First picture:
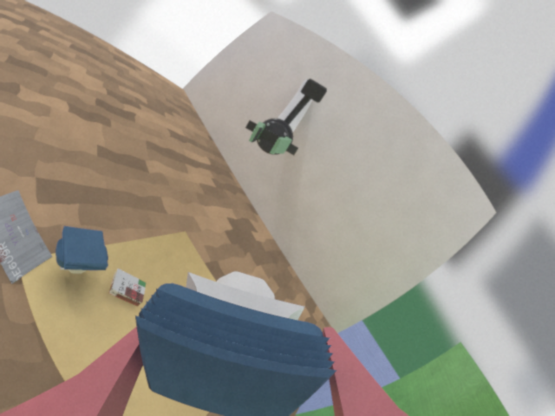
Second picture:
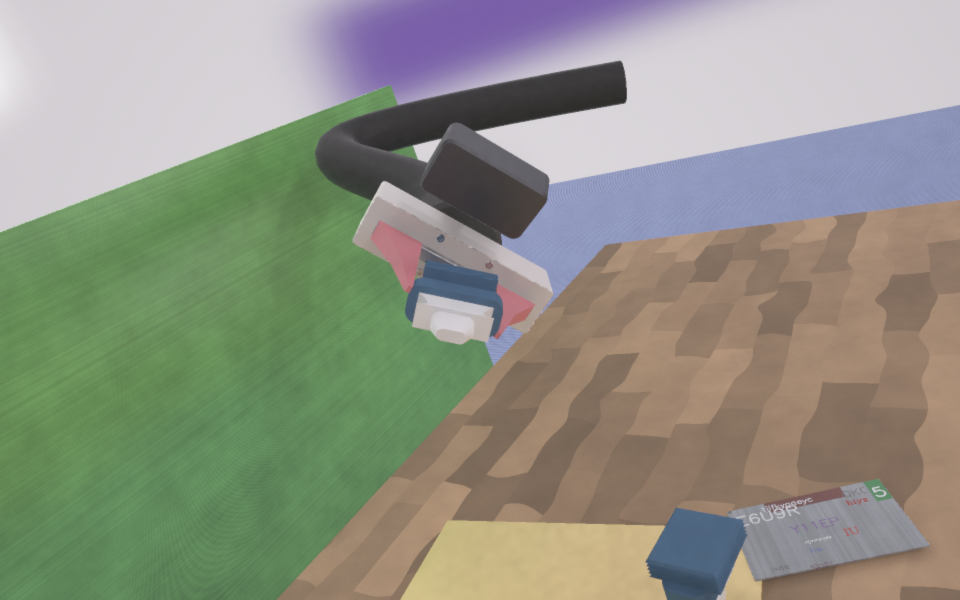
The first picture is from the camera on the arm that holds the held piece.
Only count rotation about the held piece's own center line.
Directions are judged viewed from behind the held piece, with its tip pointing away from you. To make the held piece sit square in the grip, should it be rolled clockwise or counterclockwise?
Counterclockwise
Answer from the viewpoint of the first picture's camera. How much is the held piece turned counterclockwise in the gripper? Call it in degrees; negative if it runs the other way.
-18
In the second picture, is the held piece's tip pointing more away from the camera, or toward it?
Toward
